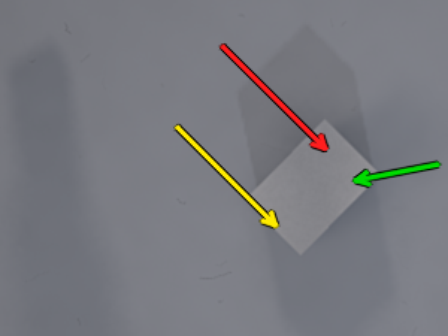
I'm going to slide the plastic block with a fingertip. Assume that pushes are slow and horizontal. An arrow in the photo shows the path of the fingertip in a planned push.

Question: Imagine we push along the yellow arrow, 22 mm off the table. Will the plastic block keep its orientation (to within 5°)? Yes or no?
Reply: No
